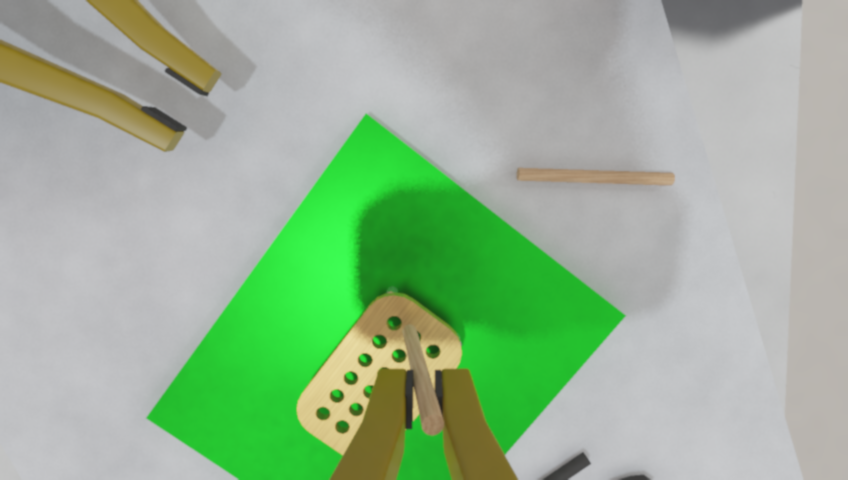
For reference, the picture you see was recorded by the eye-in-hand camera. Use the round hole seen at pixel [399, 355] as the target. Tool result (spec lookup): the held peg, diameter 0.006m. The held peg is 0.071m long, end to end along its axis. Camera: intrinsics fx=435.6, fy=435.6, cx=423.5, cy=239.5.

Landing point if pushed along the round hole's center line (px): [410, 324]
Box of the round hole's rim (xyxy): [391, 348, 406, 363]
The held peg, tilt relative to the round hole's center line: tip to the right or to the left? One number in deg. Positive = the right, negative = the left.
-7
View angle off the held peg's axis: 21 deg
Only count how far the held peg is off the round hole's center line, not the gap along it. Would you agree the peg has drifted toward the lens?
Yes
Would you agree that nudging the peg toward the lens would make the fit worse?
Yes
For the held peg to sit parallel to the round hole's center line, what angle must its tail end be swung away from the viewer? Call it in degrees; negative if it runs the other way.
1
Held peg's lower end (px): [409, 331]
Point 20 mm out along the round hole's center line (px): [396, 376]
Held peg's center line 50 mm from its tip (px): [423, 387]
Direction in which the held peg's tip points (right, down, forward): [-0.12, -0.15, 0.98]
